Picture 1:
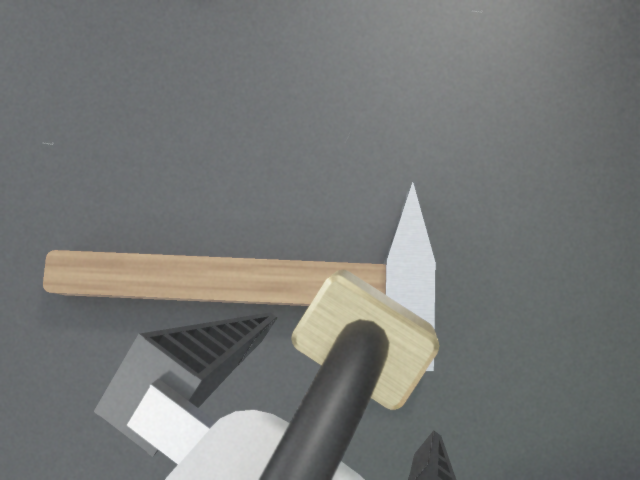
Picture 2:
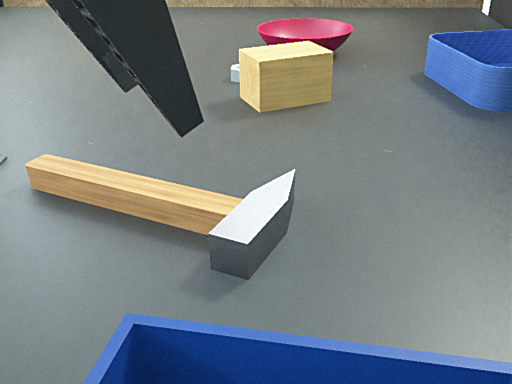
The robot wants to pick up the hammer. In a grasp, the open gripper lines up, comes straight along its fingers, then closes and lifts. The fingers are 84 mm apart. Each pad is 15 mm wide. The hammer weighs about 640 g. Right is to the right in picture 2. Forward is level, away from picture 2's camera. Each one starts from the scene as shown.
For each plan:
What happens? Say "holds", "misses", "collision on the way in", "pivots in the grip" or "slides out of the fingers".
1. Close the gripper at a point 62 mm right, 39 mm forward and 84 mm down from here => slides out of the fingers
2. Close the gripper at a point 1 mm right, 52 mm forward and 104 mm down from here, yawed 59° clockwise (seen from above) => pivots in the grip
